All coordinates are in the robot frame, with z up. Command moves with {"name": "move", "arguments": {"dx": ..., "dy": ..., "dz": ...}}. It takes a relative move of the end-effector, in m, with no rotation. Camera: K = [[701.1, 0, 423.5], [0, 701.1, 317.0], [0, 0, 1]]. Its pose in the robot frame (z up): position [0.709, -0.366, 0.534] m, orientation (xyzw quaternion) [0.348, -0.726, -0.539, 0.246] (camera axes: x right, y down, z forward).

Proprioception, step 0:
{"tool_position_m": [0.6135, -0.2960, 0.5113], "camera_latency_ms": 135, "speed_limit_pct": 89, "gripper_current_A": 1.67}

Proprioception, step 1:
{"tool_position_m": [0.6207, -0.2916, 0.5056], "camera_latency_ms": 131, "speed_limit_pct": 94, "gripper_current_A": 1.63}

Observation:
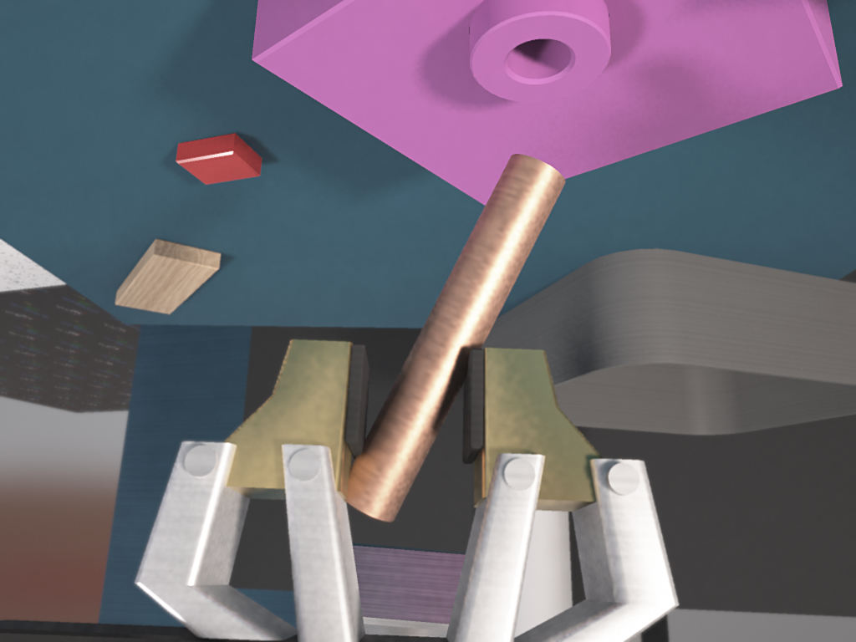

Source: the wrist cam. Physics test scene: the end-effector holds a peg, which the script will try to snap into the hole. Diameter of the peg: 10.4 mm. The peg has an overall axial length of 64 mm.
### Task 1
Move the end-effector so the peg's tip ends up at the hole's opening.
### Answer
{"name": "move", "arguments": {"dx": 0.0032, "dy": -0.0029, "dz": -0.0185}}

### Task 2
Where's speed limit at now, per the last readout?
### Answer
94%

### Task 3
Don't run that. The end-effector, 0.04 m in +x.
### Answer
{"name": "move", "arguments": {"dx": 0.0400, "dy": 0.0000, "dz": 0.0000}}

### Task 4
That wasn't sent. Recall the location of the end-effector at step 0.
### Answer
[0.6135, -0.2960, 0.5113]
